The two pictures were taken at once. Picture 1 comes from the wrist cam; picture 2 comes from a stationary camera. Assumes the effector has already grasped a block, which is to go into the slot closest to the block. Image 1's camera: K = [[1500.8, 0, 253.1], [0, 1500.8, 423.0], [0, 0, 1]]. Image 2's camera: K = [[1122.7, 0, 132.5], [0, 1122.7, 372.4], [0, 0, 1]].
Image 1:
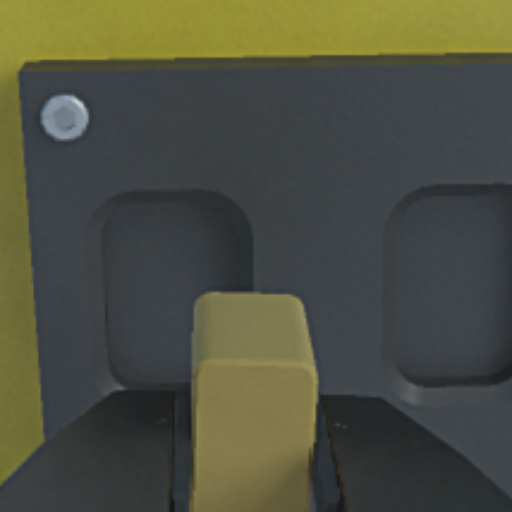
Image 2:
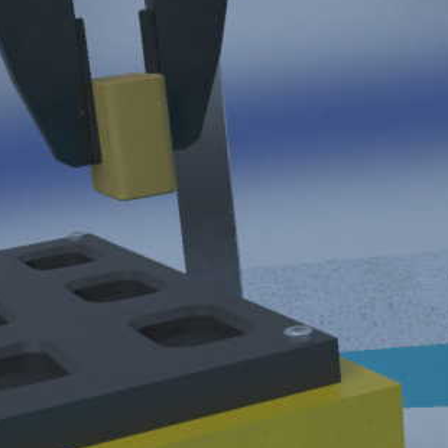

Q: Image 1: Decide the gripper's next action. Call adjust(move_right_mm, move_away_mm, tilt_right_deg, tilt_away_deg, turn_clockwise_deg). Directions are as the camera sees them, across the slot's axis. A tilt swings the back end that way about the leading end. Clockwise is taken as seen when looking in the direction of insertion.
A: adjust(-9.0, 0.6, 0, 0, -3)
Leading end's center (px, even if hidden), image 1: (245, 381)
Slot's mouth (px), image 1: (171, 304)
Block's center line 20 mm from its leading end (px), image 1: (251, 451)
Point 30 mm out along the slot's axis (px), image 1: (166, 386)
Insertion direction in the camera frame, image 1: [-0.03, -0.38, 0.92]
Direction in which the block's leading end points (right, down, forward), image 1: [-0.03, -0.38, 0.92]
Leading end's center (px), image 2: (134, 191)
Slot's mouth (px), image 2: (190, 324)
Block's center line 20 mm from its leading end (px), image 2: (121, 89)
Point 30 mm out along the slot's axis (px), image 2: (174, 182)
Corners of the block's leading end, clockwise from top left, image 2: (94, 190), (145, 181), (176, 192), (122, 201)
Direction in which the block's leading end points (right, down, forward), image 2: [0.12, 0.94, 0.30]
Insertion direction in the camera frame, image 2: [0.12, 0.94, 0.30]
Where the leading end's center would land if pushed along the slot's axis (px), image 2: (151, 333)
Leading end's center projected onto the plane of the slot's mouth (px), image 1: (239, 300)
